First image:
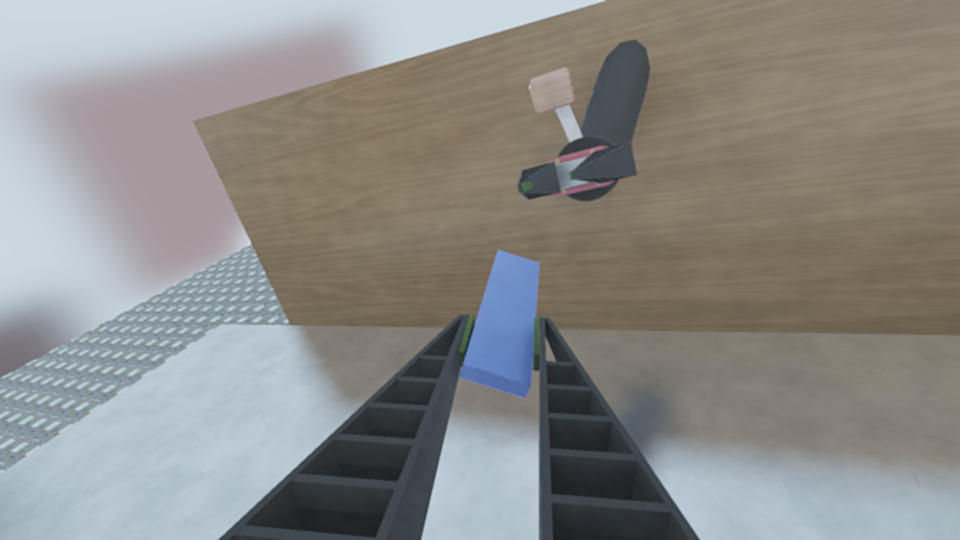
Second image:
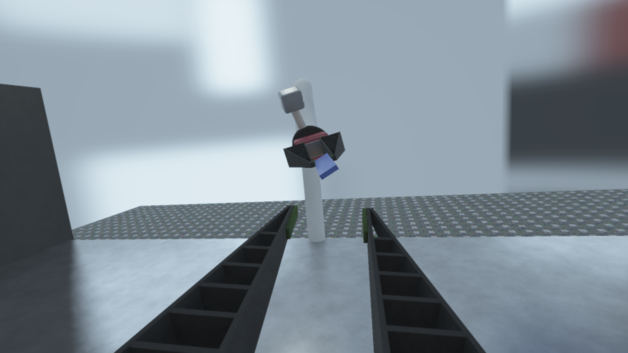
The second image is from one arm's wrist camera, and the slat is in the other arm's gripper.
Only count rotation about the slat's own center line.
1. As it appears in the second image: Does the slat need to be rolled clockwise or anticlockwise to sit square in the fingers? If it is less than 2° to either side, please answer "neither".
Clockwise
